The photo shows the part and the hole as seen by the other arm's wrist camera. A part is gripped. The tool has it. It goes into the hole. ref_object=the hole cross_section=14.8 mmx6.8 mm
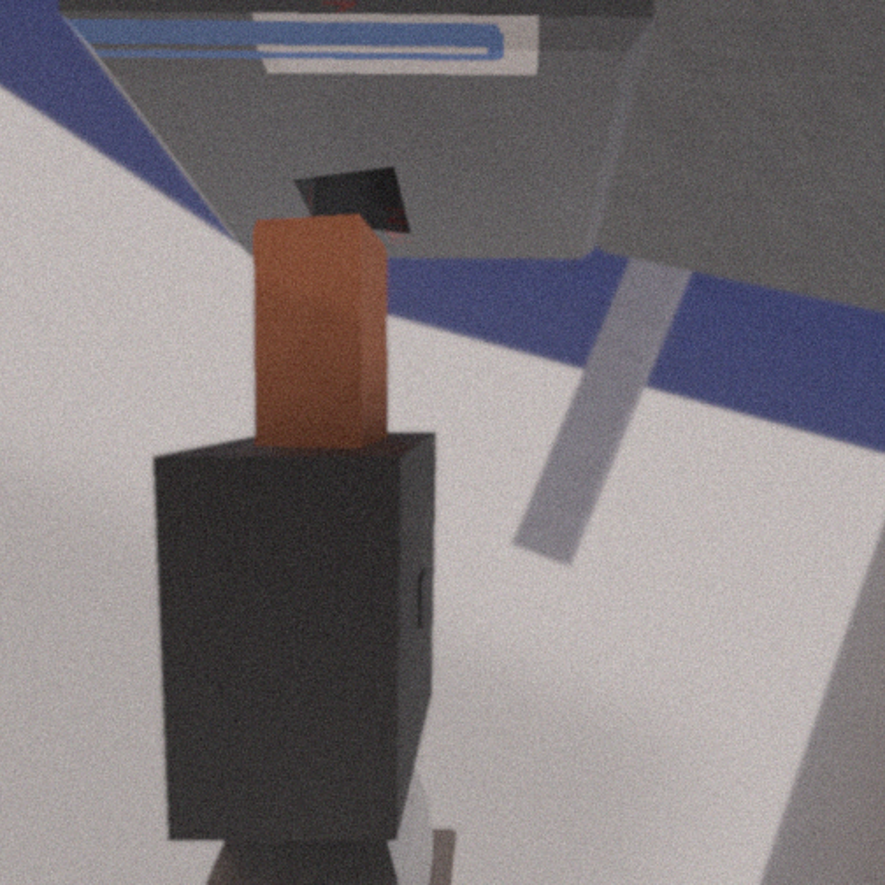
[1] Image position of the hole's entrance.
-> [354, 202]
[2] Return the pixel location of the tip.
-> [322, 230]
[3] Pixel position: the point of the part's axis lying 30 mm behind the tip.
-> [325, 812]
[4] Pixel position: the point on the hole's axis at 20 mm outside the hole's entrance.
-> [348, 493]
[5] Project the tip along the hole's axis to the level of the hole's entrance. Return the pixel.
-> [326, 73]
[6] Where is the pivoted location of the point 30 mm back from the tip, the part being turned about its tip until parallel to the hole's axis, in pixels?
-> [308, 840]
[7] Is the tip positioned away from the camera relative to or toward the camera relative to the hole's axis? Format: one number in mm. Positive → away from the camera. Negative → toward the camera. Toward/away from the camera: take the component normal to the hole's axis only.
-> -21.3
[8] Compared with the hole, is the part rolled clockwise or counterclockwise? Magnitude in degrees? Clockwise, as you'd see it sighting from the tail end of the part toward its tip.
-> 0°
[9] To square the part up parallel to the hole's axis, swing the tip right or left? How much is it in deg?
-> right, 2°
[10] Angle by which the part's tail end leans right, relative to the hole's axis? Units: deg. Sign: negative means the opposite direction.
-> 2
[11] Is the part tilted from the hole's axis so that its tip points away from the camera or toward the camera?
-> toward
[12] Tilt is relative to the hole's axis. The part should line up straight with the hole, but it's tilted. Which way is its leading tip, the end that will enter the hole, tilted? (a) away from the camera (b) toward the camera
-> b
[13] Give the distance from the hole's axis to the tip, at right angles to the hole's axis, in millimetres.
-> 21.3 mm
